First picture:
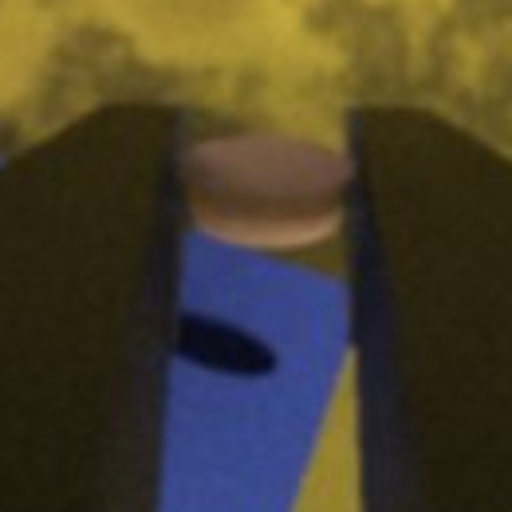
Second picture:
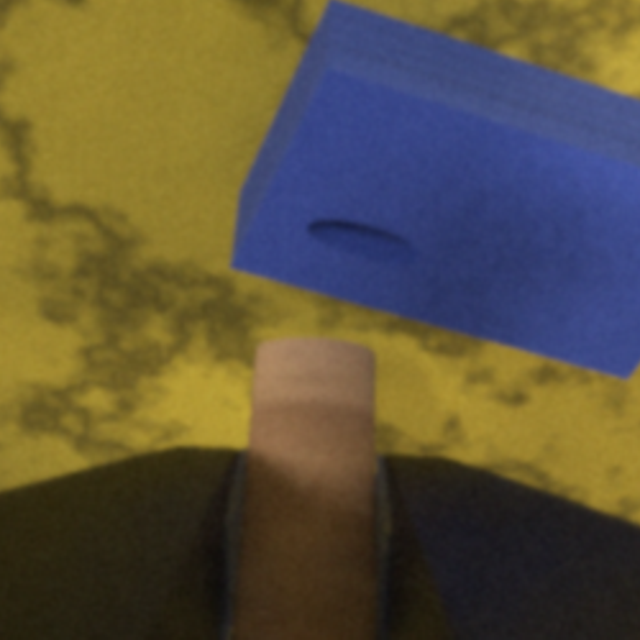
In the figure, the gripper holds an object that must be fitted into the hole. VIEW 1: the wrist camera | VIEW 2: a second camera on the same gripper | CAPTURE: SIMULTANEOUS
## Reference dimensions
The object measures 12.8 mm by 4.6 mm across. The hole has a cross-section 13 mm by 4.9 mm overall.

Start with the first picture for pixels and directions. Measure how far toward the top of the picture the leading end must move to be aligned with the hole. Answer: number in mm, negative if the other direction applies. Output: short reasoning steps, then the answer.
Leading end at [265, 220], hole at [210, 342]
Gap along the axis ≈ 6.2 mm
Pushed straight in, it lands at [265, 229]
Its miss has a component of 113.1 px toward the top of the picture
Scale that way ≈ 10.84 px/mm
Offset = 113.1 / 10.84 = 10.4 mm
Answer: -10.4
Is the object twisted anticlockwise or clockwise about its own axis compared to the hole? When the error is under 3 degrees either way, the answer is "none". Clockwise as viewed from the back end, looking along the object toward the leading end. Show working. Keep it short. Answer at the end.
Across its leading end, its midline runs from [196, 219] to [334, 221]
Matched to the hole, that would run from [200, 197] to [330, 244]
So it's rolled about 19° anticlockwise
Answer: anticlockwise
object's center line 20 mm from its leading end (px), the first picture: [265, 192]
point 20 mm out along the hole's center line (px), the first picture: [204, 327]
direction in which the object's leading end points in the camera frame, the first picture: [0.01, 0.17, 0.99]
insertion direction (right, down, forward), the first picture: [0.01, 0.17, 0.98]
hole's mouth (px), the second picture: [365, 242]
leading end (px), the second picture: [315, 351]
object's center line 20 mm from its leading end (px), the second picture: [308, 518]
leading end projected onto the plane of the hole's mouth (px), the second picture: [317, 307]
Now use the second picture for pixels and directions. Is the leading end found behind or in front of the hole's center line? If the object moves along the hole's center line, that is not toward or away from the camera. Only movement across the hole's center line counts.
behind
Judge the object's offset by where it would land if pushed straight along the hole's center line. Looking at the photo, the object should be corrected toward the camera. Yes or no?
Yes
